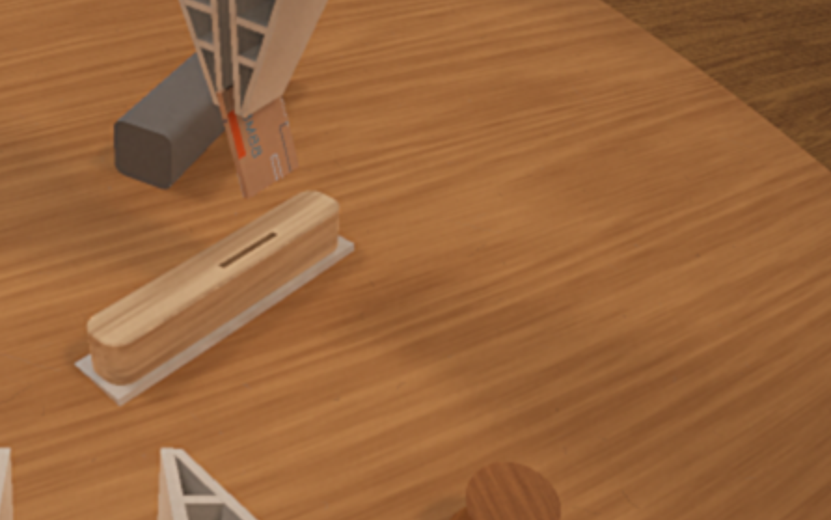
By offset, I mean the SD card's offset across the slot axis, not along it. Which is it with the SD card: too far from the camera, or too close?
Too close to the camera, 2.1 mm.
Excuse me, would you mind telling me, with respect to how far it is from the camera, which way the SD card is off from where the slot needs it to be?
Too near the camera
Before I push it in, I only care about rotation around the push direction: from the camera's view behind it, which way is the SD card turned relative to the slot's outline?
Counterclockwise
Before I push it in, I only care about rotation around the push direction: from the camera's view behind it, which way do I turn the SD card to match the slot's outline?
Clockwise
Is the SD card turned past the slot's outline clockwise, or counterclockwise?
counterclockwise
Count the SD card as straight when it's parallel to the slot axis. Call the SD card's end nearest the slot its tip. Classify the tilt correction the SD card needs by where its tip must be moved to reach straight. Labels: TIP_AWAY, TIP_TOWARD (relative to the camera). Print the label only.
TIP_AWAY
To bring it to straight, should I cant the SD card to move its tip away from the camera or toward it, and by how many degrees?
Tip away from the camera, 13°
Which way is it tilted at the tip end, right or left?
right
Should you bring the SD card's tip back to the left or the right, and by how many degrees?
The left, 13°
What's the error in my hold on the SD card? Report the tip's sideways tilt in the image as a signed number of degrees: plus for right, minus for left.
13°
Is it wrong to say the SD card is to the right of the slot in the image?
No
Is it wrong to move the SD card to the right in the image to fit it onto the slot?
Yes
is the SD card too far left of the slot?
no
